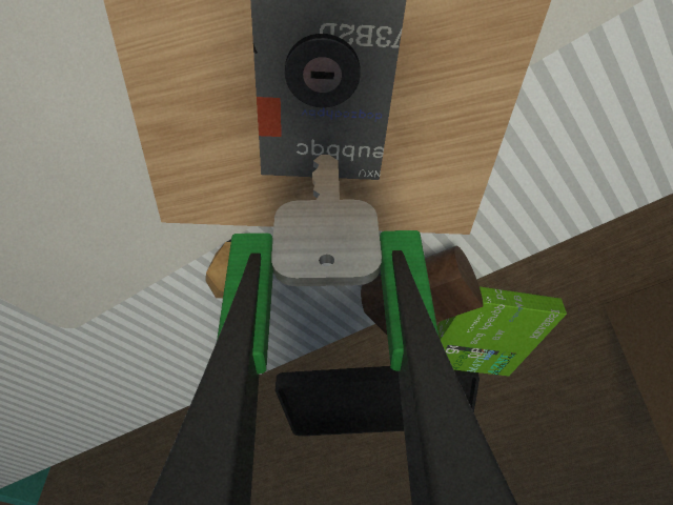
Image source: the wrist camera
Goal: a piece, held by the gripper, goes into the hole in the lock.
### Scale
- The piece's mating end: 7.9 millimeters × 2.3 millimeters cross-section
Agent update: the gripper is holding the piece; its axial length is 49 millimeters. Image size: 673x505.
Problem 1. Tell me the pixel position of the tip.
(324, 157)
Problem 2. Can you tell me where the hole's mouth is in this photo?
(322, 75)
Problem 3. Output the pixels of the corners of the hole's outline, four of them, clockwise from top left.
(310, 70), (334, 72), (333, 79), (310, 78)
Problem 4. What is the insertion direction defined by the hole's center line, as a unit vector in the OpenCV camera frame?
[0.00, -0.74, 0.67]
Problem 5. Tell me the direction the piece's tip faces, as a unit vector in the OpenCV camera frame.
[-0.03, -0.75, 0.66]
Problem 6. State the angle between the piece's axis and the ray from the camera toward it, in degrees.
38.3
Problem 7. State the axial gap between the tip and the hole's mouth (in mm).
43.7
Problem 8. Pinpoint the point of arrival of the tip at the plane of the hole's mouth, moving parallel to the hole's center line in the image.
(326, 83)
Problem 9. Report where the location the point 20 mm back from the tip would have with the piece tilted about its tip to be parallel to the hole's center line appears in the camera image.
(323, 201)
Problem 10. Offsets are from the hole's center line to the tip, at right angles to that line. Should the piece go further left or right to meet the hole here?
left
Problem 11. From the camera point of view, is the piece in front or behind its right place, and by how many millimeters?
Behind, 3.0 mm
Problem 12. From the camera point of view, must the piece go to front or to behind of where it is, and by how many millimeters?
To front, 3.0 mm
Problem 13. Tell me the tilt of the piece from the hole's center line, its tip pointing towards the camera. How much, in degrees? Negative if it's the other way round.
0.6
